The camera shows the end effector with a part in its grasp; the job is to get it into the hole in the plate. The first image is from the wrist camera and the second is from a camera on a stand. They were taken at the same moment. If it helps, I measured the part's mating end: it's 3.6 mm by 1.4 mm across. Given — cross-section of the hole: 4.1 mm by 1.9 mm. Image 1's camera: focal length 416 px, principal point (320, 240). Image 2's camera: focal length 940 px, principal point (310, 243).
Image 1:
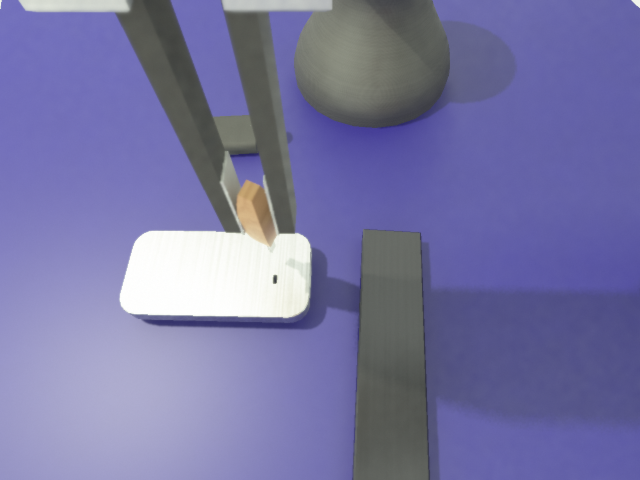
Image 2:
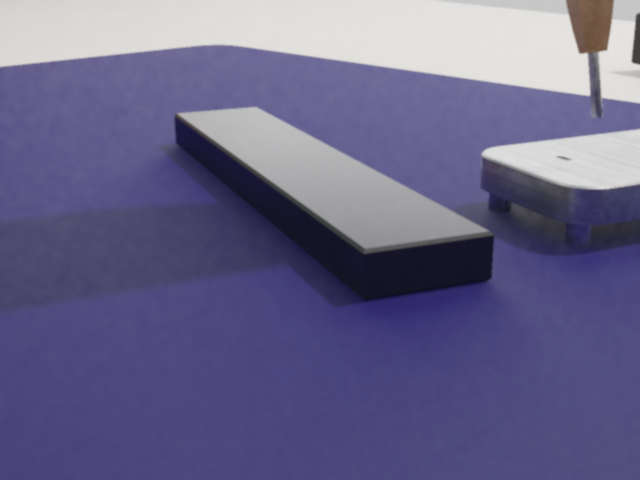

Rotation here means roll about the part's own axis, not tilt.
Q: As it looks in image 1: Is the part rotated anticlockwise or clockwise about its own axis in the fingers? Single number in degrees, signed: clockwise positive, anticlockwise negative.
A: 23
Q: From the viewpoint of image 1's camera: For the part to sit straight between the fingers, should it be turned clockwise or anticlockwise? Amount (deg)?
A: anticlockwise, 23°
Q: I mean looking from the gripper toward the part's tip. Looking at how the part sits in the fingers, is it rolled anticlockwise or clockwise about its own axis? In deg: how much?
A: clockwise, 23°
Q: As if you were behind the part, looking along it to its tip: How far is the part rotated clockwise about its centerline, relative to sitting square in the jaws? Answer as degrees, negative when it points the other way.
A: 23
